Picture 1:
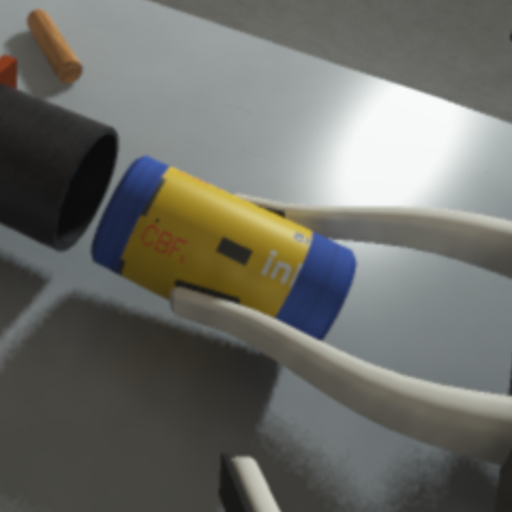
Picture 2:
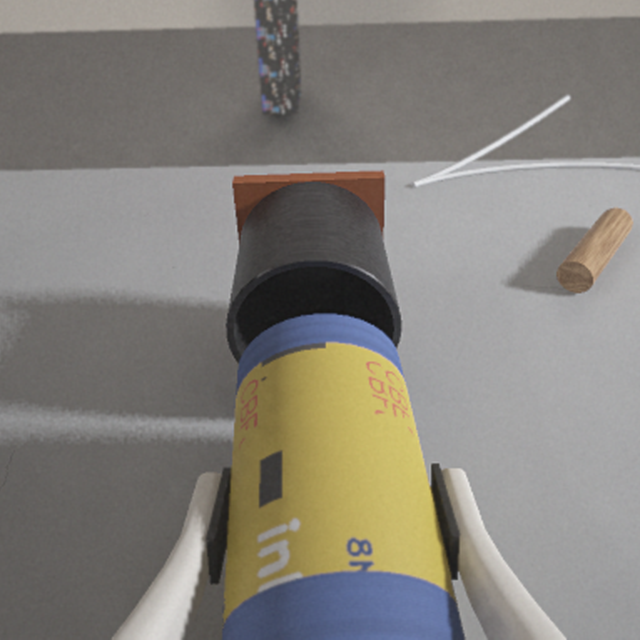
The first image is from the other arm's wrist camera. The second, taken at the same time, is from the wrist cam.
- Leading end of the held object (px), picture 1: (115, 207)
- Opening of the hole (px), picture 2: (314, 333)
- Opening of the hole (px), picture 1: (88, 191)
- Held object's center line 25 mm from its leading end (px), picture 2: (326, 451)
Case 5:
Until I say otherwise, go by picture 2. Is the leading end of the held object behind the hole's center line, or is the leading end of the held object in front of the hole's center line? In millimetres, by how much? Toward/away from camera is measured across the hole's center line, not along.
3 mm behind
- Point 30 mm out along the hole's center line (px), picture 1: (165, 225)
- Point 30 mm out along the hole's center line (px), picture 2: (316, 417)
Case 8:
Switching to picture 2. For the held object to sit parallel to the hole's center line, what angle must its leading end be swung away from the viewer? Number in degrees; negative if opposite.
5
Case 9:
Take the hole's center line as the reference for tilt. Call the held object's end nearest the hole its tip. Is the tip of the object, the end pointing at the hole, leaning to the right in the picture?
No
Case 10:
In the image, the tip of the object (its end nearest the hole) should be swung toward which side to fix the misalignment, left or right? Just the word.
right
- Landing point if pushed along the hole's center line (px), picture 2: (317, 340)
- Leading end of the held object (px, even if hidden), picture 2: (318, 368)
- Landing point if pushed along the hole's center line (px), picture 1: (88, 195)
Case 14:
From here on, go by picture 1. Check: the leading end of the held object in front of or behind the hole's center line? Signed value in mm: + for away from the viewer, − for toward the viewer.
3
